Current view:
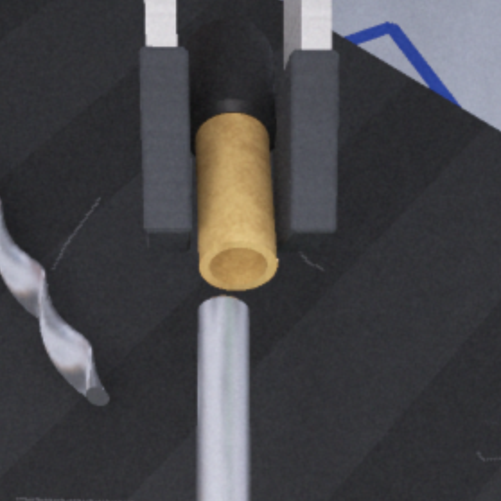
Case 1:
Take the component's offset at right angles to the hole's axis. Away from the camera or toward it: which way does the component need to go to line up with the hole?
toward
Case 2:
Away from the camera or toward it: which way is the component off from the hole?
away
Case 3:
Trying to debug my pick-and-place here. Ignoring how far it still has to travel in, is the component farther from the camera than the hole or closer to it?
Farther
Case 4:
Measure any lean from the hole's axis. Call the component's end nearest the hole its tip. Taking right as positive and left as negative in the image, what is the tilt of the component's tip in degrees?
2°
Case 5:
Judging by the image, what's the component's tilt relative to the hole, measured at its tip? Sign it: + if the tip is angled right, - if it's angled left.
2°
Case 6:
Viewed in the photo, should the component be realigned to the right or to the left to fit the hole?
Right
